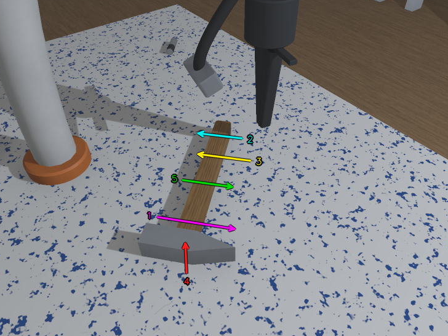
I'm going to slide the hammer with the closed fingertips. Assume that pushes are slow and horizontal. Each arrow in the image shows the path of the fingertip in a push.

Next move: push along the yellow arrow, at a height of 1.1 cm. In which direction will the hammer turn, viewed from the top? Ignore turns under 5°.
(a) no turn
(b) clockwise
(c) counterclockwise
c

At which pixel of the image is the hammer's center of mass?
(183, 235)
